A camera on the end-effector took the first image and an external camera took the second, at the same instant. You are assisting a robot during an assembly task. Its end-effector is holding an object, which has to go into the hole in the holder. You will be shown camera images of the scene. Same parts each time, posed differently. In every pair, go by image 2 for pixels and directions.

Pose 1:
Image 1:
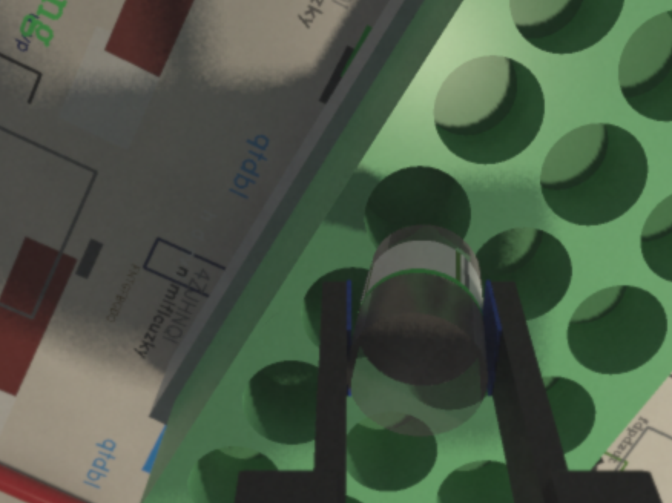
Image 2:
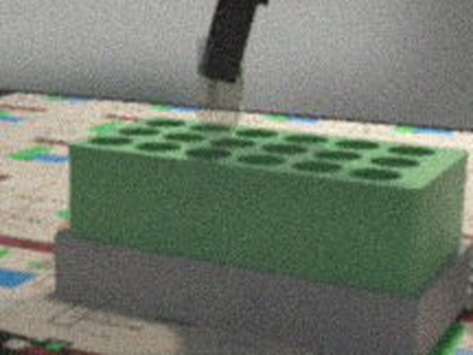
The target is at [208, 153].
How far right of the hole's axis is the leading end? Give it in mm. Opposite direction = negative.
6

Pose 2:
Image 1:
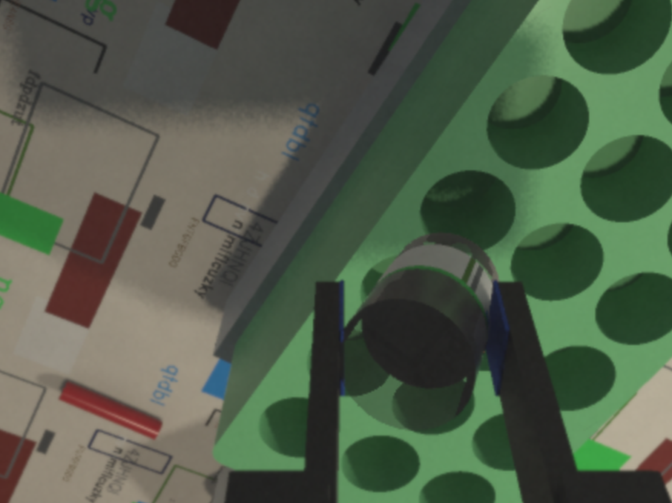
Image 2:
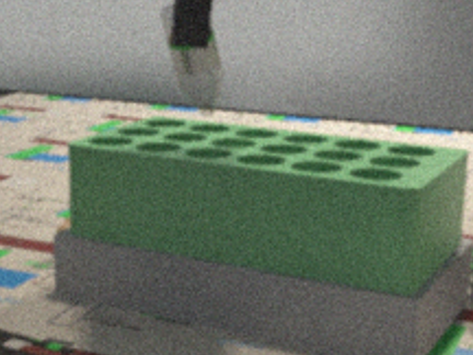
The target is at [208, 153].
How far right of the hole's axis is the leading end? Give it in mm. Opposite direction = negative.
0

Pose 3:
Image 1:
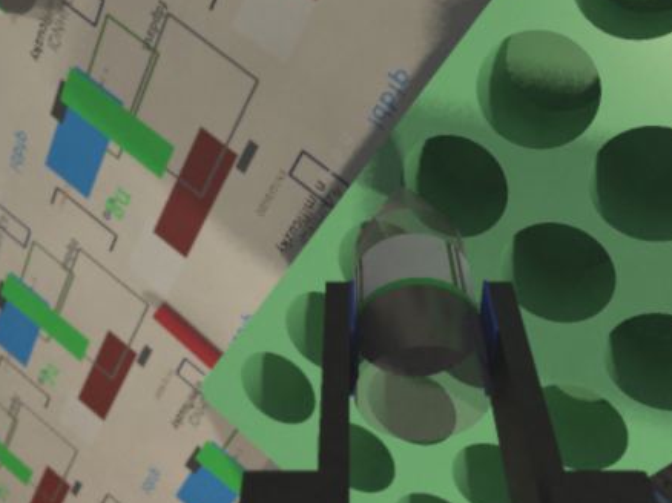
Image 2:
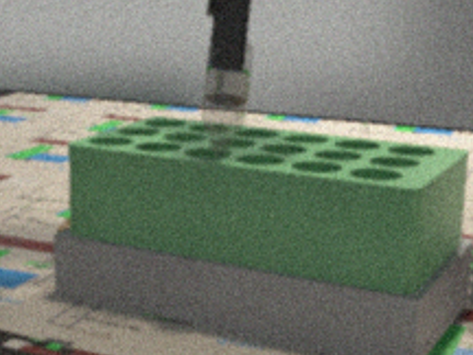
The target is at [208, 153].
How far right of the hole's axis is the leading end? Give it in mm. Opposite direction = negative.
6

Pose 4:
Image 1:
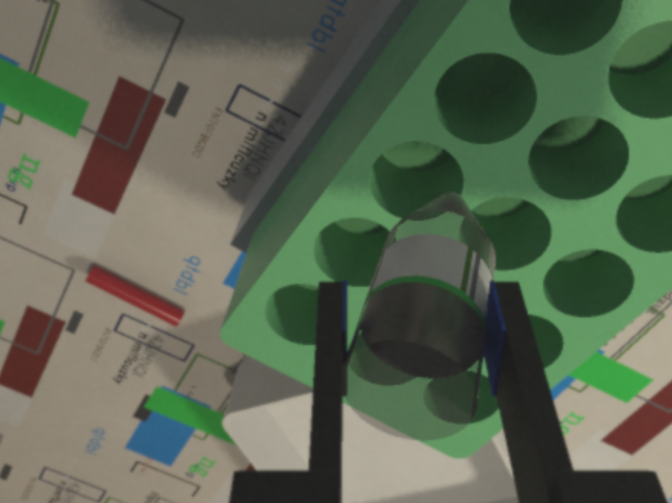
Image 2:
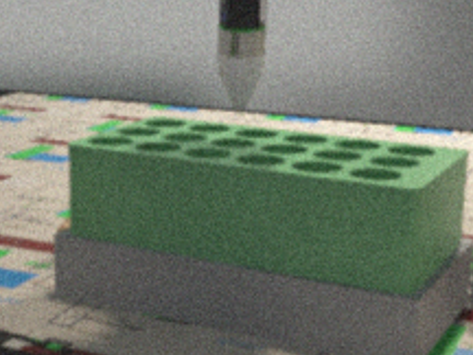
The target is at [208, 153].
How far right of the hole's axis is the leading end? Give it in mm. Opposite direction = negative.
18

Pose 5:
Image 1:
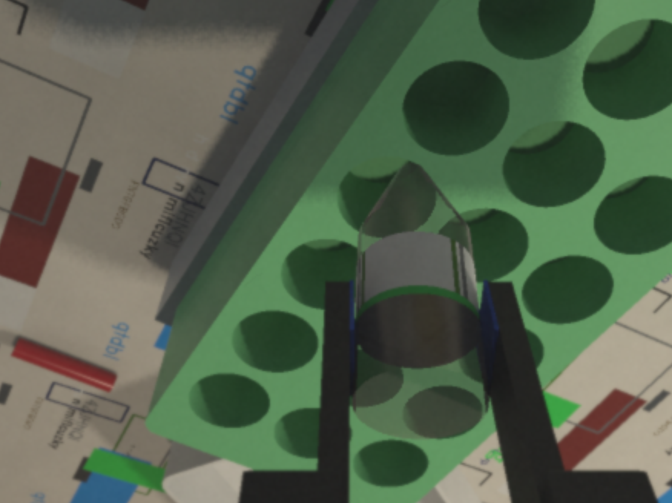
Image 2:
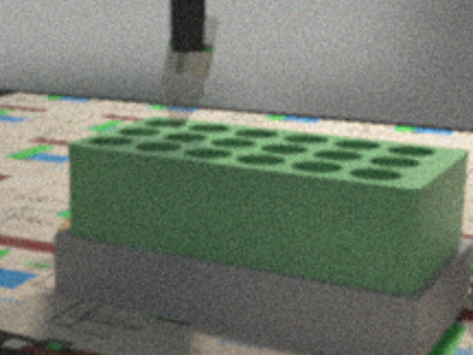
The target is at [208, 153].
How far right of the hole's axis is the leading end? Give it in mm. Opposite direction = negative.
-19
